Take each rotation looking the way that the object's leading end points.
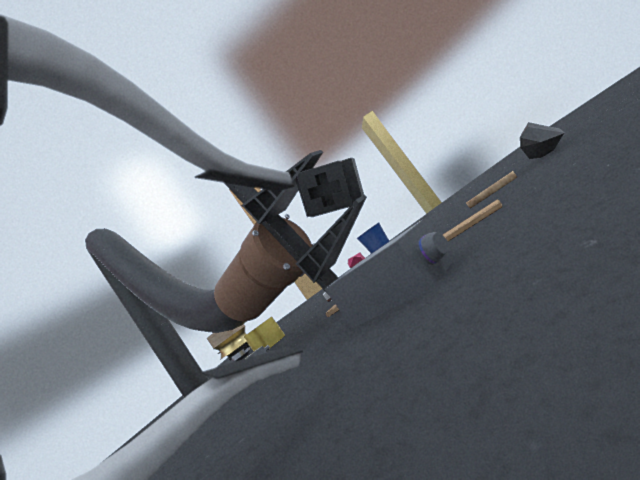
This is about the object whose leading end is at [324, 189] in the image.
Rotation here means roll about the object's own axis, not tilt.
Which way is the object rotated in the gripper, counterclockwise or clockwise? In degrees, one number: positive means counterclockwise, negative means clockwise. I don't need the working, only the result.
+29.5
